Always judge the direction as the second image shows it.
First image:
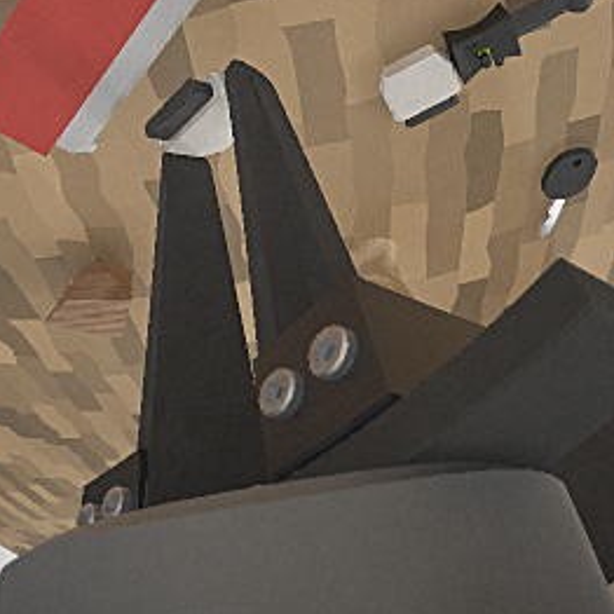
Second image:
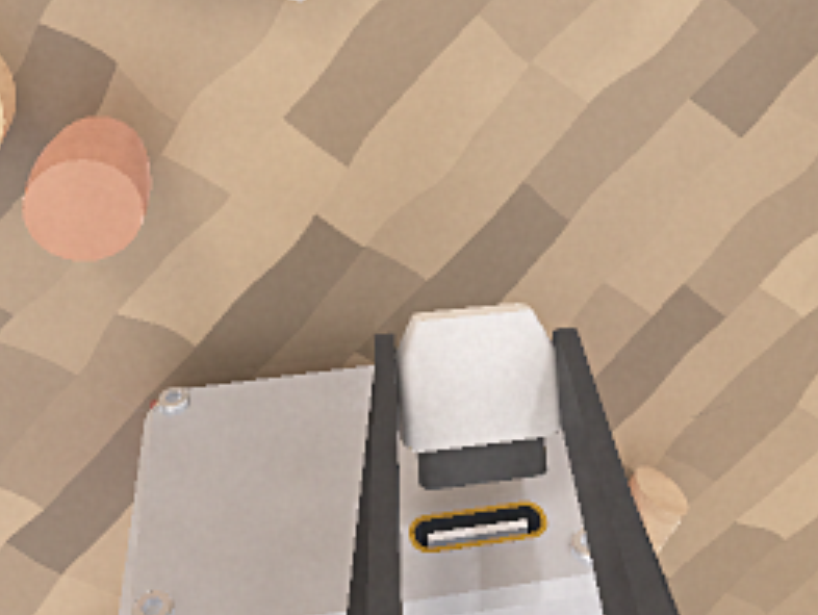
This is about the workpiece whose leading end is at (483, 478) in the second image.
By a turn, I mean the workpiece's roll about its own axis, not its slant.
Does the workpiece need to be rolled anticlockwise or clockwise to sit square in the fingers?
clockwise
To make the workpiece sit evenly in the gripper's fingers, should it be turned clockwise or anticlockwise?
clockwise
